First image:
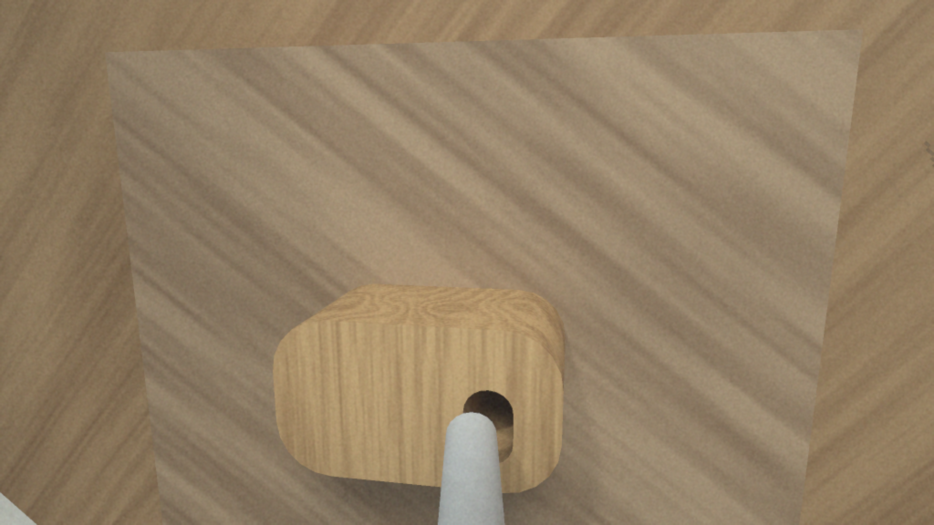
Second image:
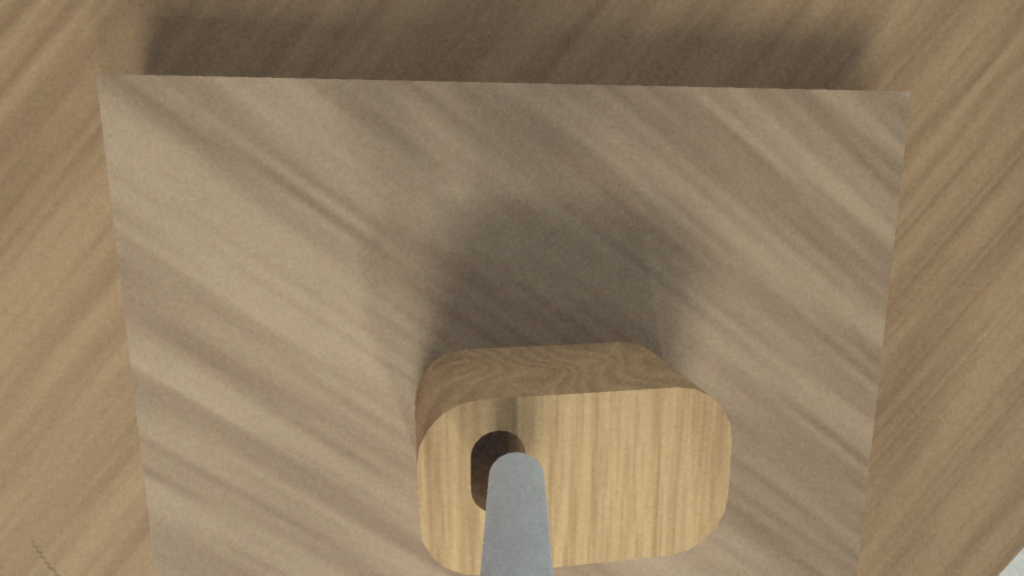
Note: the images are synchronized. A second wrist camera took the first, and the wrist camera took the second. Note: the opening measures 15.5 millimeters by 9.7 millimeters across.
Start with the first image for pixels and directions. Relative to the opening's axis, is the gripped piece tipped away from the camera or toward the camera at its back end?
Toward
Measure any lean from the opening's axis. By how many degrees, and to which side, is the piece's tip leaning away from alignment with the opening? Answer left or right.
9 degrees, left
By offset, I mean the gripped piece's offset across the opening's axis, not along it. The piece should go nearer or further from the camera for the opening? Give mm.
Nearer, 1 mm.
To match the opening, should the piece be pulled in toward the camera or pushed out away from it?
Pulled in
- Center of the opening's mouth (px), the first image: [488, 428]
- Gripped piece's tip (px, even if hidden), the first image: [471, 449]
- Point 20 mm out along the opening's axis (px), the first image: [470, 488]
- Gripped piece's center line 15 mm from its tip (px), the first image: [471, 499]
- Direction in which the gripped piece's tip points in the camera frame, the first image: [0.00, -0.19, 0.98]
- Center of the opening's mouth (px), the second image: [498, 472]
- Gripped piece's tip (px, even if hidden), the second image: [516, 492]
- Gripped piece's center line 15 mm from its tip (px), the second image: [516, 547]
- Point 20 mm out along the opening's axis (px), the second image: [517, 537]
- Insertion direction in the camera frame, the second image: [-0.17, -0.18, 0.97]
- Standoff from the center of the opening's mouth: 8 mm
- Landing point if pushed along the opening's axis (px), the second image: [509, 470]
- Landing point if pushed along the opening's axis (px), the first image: [478, 428]
